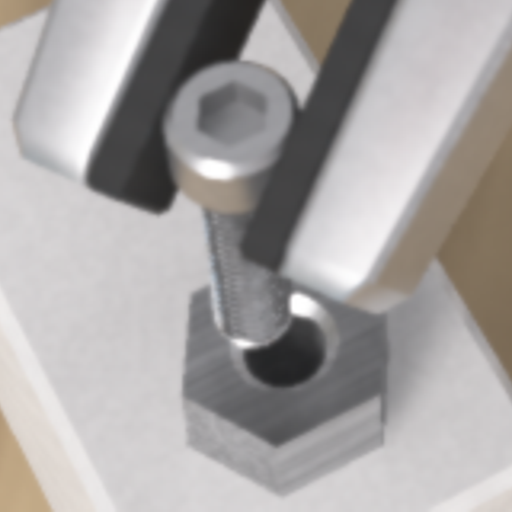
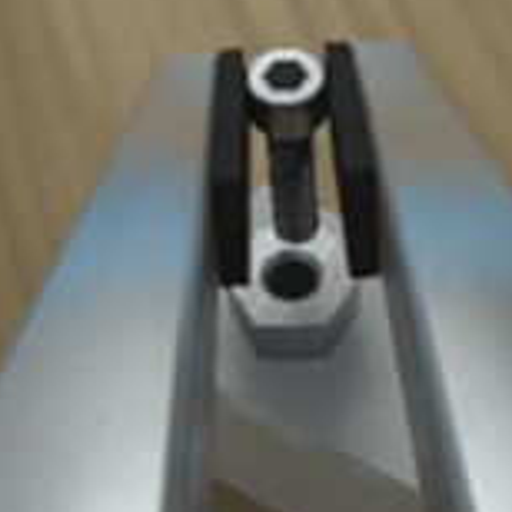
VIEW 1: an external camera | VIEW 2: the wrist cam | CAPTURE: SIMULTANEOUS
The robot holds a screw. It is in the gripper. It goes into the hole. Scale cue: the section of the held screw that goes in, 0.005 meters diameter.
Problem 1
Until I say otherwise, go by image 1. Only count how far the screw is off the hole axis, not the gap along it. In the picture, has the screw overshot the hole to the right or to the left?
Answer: It has overshot to the left.
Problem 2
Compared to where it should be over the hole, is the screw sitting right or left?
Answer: left
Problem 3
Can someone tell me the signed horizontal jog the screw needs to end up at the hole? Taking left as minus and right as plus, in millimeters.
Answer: +1.7 mm
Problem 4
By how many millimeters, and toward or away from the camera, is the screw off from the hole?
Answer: 0.9 mm toward the camera.
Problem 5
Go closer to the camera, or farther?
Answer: Farther.
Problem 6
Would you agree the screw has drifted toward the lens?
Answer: Yes
